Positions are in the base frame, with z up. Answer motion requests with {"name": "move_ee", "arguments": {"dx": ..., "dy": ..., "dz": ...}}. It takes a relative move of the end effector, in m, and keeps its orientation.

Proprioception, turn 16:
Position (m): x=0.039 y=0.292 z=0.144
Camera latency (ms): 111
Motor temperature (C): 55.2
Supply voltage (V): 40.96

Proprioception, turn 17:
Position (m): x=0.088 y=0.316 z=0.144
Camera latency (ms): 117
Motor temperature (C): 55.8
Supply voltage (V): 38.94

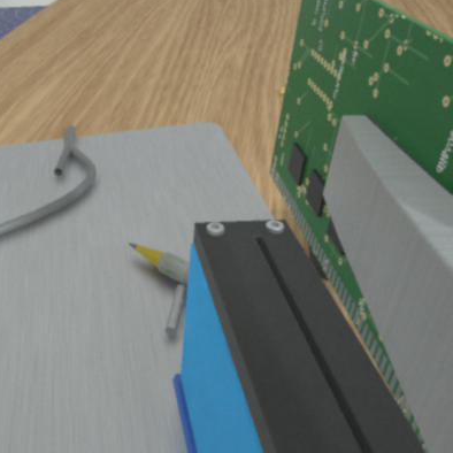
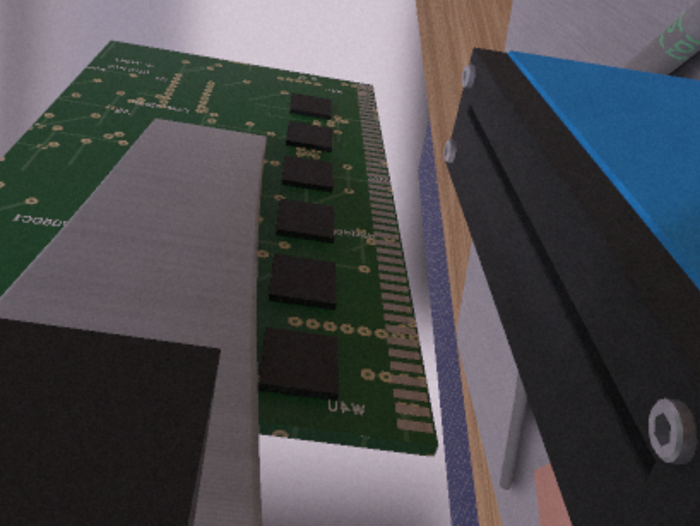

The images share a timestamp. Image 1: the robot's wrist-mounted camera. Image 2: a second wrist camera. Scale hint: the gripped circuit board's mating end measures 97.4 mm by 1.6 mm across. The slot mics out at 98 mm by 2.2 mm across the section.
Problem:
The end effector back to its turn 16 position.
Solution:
{"name": "move_ee", "arguments": {"dx": -0.049, "dy": -0.024, "dz": 0.000}}
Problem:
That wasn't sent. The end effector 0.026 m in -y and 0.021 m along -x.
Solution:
{"name": "move_ee", "arguments": {"dx": -0.021, "dy": -0.026, "dz": 0.000}}
